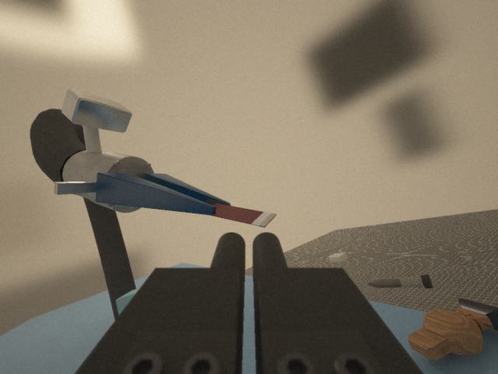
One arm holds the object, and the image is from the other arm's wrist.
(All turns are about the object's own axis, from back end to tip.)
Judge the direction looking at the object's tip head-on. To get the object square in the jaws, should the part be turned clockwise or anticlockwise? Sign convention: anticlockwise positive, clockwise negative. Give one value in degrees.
-17

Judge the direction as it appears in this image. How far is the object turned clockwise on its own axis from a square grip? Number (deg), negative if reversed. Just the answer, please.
-17

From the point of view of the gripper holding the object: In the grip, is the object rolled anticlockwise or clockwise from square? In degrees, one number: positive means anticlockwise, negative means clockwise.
-17

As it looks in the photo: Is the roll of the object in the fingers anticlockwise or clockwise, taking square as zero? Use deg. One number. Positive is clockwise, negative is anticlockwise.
-17
